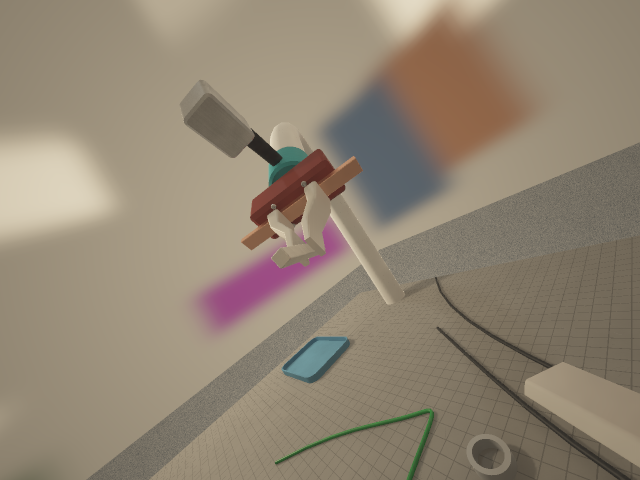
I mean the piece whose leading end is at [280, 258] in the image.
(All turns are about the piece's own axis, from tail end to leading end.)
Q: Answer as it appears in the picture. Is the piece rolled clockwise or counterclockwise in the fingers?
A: counterclockwise

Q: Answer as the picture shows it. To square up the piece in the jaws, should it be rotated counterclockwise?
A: no
